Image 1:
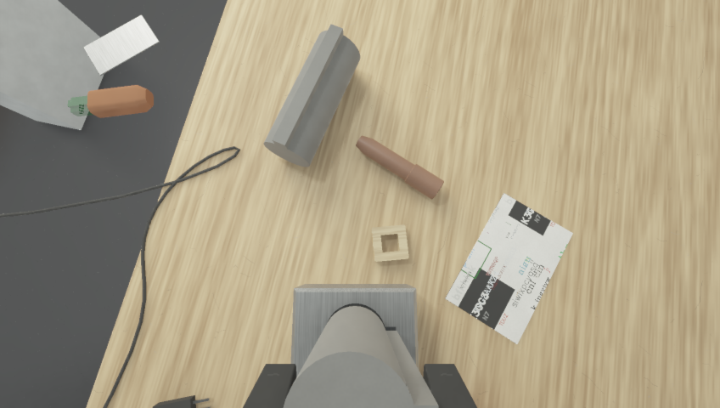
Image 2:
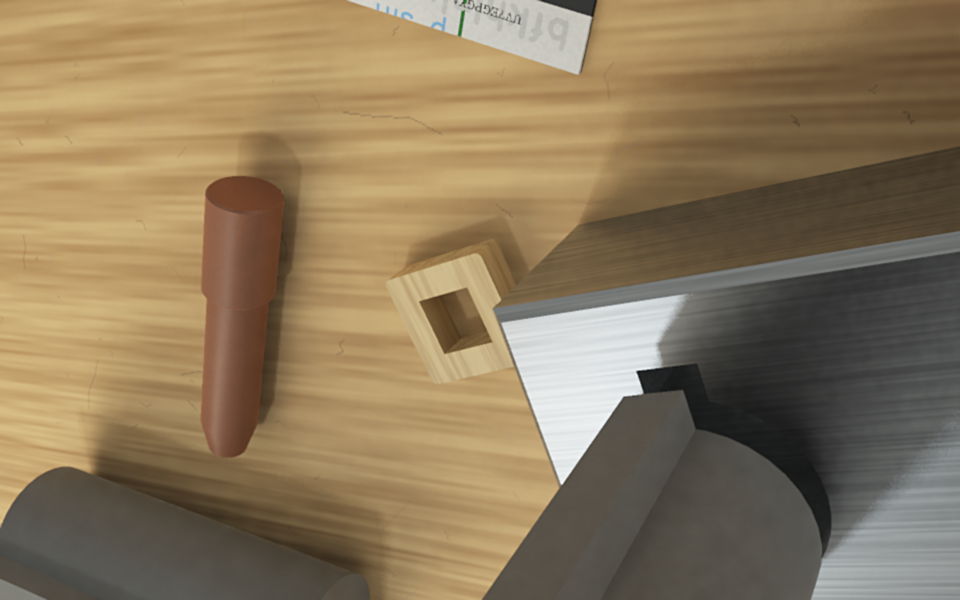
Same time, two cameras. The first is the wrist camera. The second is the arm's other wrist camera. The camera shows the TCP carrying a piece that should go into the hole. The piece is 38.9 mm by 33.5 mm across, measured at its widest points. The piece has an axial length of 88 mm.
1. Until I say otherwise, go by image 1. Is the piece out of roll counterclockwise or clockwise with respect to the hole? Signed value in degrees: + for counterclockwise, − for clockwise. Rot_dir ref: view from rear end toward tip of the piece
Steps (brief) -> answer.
Across its tip, its midline runs from [317, 339] to [391, 339]
Matched to the hole, that would run from [317, 339] to [391, 339]
So it's rolled about 0°
Final answer: 0

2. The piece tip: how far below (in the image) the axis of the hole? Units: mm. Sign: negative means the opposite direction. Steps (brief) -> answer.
Tip at [354, 339], hole at [355, 335]
Gap along the axis ≈ 6.9 mm
Pushed straight in, it lands at [355, 336]
Its miss has a component of 0.5 px down in the image
Scale that way ≈ 1.94 px/mm
Offset = 0.5 / 1.94 = 0.3 mm
Final answer: 0.3

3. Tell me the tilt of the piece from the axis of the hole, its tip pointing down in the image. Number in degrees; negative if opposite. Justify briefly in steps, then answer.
Tip at [354, 339]
50 mm back along its center line: [352, 372]
If it were straight, that would be at [352, 372]
The difference has a component of 0.8 px up in the image
At about 2.97 px/mm, that's 0.8 / 2.97 = 0.3 mm
Its rear end leans asin(0.3 / 50) = 0° that way
Final answer: 0

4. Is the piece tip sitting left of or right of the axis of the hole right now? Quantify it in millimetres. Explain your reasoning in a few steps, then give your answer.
Tip at [354, 339], hole at [355, 335]
Gap along the axis ≈ 6.9 mm
Pushed straight in, it lands at [355, 336]
Its miss has a component of 0.1 px left
Scale that way ≈ 1.83 px/mm
Offset = 0.1 / 1.83 = 0.1 mm
Final answer: 0.1 mm left
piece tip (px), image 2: [698, 530]
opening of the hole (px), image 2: [710, 502]
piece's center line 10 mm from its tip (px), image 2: [677, 575]
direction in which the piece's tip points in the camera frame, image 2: [0.45, -0.42, 0.79]
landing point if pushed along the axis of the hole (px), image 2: [712, 502]

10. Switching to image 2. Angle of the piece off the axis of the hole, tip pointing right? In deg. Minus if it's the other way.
0
